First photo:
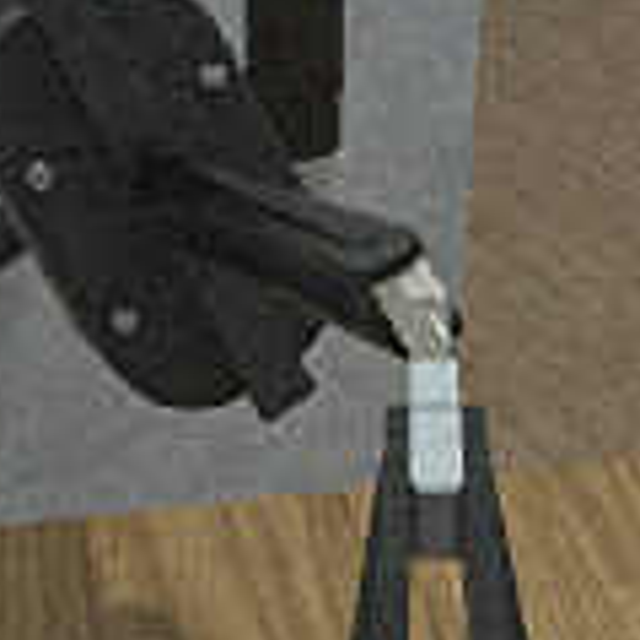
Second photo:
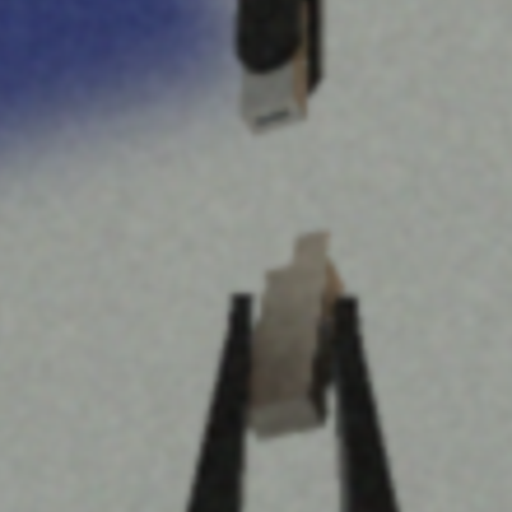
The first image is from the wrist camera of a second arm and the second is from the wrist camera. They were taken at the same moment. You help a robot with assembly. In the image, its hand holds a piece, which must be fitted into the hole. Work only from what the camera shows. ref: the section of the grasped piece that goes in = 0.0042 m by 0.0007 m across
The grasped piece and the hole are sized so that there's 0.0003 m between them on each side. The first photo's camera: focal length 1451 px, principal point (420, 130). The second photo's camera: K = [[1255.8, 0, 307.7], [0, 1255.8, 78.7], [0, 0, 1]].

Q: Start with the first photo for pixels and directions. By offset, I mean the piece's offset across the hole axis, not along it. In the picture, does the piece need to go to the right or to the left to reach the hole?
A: It needs to go to the left.

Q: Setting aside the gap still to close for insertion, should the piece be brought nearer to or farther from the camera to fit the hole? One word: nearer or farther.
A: nearer

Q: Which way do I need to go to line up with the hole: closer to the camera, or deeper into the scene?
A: Closer to the camera.

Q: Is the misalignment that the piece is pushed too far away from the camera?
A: Yes

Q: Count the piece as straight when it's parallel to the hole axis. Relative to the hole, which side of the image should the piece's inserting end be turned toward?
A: Left

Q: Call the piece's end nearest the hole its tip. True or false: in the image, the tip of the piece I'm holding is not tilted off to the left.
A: True

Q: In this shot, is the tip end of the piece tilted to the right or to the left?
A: It's tilted to the right.
